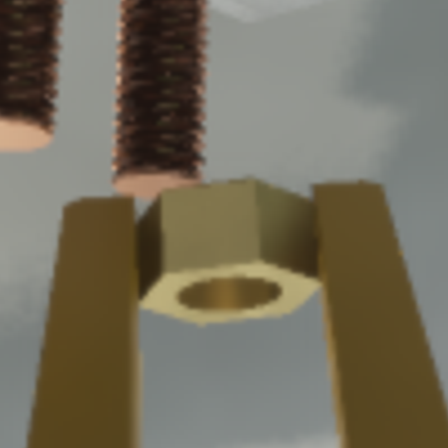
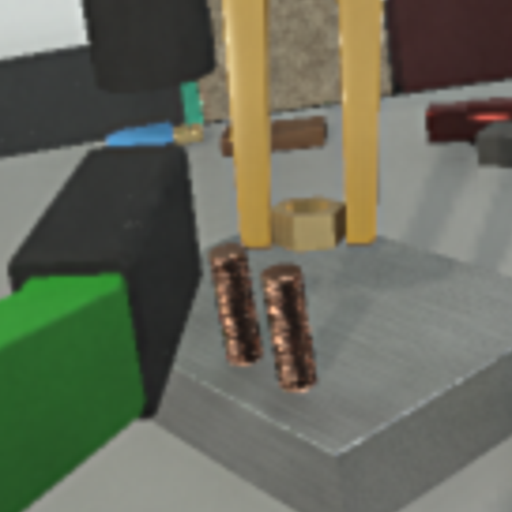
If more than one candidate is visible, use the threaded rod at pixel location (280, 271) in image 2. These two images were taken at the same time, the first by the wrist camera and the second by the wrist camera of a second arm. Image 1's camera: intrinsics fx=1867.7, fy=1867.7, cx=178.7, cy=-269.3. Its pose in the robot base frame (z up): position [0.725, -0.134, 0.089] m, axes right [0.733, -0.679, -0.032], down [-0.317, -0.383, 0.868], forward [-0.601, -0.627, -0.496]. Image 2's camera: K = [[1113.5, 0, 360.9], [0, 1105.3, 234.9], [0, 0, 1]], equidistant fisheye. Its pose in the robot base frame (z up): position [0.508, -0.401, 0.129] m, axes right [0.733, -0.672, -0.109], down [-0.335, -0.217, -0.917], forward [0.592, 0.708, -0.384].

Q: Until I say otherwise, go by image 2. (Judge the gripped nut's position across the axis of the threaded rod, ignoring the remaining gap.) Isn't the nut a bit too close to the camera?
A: No

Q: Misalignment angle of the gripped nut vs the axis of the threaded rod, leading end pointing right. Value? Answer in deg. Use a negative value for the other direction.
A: -5

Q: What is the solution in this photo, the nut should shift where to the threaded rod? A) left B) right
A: A

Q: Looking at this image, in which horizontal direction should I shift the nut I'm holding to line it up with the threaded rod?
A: To the left.

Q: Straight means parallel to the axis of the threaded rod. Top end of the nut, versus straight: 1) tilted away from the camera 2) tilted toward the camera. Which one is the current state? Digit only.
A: 1

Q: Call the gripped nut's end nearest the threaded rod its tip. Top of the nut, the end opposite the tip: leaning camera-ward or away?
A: Away

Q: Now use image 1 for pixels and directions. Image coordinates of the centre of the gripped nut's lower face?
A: (223, 210)

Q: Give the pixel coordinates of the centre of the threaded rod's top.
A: (157, 187)

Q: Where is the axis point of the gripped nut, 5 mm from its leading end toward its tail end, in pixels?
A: (228, 271)

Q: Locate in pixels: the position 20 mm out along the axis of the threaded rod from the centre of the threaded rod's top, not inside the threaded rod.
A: (147, 441)

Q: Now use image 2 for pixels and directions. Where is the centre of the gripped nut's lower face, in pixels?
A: (309, 240)

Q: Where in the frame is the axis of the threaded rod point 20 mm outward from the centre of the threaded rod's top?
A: (265, 171)

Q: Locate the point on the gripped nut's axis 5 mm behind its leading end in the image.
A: (308, 215)

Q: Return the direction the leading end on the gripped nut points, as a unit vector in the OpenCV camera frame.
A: [0.03, 0.95, 0.30]

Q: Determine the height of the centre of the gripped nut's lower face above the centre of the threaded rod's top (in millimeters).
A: 3.3

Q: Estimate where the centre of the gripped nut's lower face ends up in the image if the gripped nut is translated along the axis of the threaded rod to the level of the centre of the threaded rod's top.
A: (311, 256)

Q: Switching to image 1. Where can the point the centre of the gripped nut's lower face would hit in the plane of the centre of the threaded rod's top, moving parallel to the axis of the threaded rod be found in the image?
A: (224, 169)

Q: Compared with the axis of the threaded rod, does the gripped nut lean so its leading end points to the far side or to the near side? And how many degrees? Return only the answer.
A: 5 degrees to the far side

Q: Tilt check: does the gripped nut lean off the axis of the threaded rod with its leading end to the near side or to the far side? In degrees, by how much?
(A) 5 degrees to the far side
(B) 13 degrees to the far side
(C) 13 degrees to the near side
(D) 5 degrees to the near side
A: A
